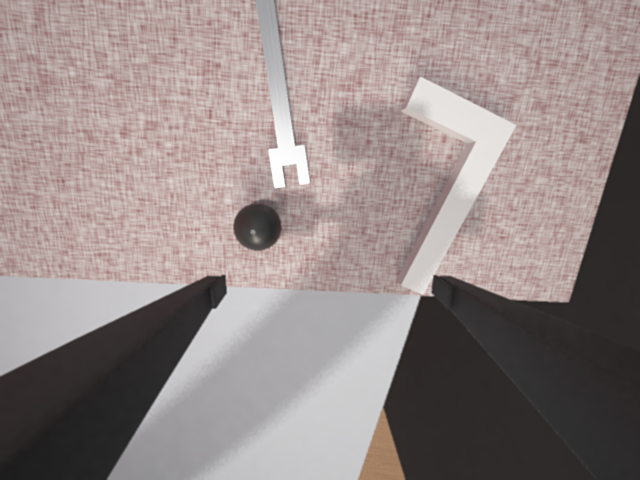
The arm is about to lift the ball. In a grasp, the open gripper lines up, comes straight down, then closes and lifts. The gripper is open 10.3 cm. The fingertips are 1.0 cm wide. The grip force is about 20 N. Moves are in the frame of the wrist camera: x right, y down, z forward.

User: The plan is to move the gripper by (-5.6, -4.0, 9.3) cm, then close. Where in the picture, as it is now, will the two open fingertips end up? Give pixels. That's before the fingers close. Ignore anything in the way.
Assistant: (198, 217) and (320, 218)

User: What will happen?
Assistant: It's held firmly, and lifts cleanly.

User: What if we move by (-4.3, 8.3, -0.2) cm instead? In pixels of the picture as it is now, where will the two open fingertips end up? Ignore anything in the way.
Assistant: (136, 453) and (346, 449)

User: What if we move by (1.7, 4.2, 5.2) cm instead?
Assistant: (277, 333) and (425, 332)

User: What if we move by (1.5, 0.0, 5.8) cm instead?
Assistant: (275, 270) and (418, 270)

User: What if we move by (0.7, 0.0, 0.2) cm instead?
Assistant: (242, 283) and (444, 283)
